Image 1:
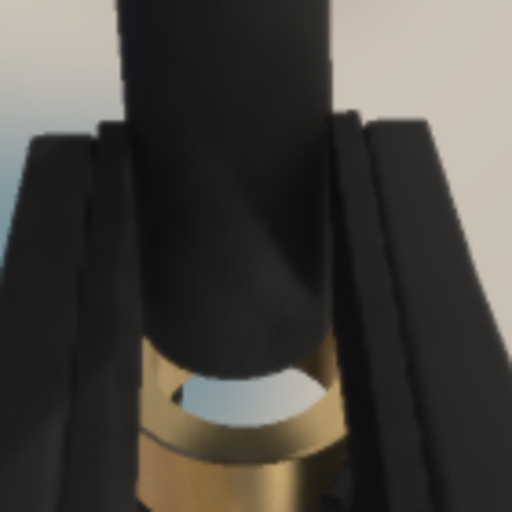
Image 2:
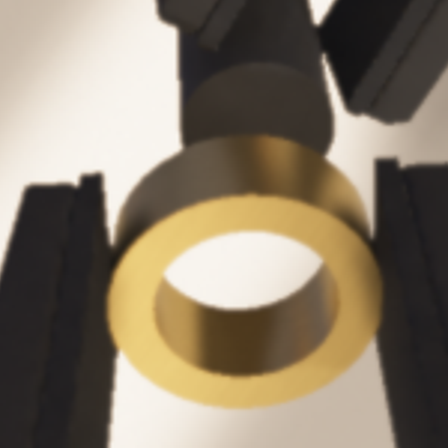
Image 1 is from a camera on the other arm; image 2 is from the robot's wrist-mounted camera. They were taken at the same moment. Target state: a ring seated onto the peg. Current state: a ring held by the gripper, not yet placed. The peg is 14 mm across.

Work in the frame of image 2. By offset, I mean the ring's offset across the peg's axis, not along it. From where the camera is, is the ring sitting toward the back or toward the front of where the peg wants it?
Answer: back
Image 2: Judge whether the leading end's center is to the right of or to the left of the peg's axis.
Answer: Left
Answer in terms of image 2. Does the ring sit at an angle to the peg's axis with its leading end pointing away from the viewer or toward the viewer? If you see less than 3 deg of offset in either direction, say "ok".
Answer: ok
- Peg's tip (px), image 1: (236, 308)
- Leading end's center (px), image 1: (246, 352)
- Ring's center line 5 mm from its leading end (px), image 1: (248, 399)
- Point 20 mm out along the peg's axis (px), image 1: (245, 503)
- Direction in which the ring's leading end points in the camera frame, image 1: [-0.04, -0.88, -0.48]
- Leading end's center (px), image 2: (241, 239)
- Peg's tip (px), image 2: (257, 130)
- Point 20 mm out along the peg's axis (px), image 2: (275, 280)
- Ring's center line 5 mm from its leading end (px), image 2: (244, 279)
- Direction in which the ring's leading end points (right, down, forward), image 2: [-0.07, -0.45, 0.89]
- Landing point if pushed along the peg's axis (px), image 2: (235, 174)
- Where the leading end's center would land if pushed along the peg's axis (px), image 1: (242, 260)
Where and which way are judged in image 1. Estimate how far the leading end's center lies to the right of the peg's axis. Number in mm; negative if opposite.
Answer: 0.6
